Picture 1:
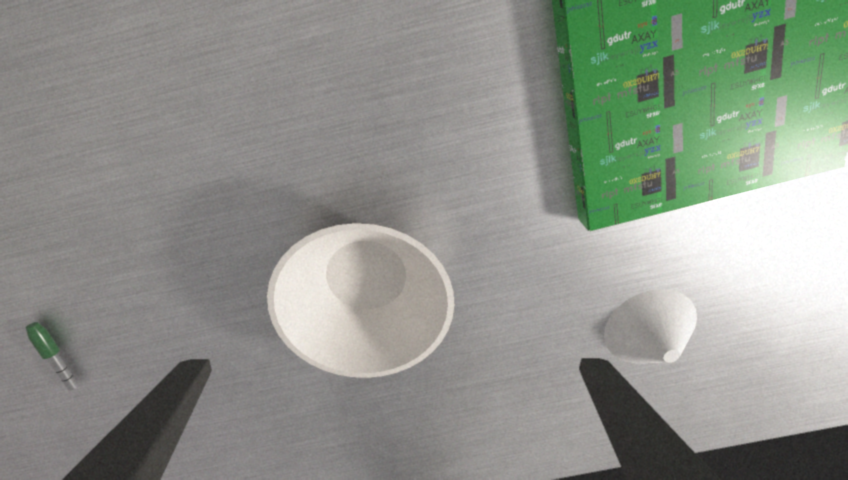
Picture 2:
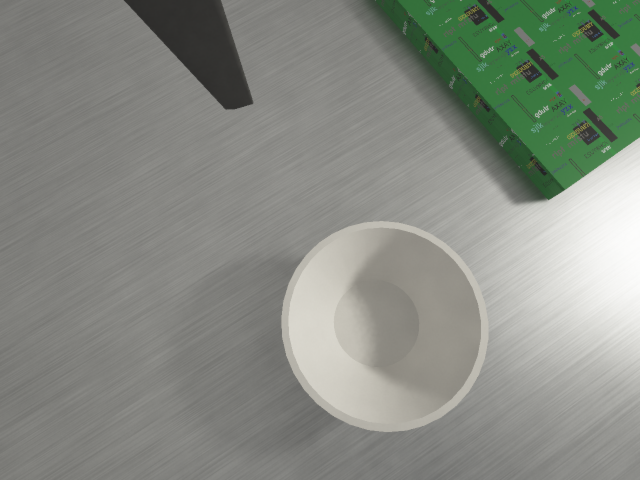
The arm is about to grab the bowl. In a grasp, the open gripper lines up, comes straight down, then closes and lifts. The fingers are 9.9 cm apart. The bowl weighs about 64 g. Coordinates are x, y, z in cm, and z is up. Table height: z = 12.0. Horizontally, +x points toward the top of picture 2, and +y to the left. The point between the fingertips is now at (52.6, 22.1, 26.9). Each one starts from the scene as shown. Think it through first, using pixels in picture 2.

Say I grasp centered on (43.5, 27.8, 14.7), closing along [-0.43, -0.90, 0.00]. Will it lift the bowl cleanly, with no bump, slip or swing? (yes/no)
Open fingertips: (186, 329) and (362, 419)
Their height above the table: 2.7 cm
Way in: a finger hits the bowl at (375, 424).
Answer: no

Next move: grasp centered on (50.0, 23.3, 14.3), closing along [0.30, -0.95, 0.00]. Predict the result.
Open fingertips: (270, 276) and (442, 222)
Their height above the table: 2.3 cm
Way in: clear.
The fingers overlap it by 1.4 cm from their tips.
They meet a corner or a slope.
That's too steep for friction to hold.
Answer: It slips out as the fingers close.
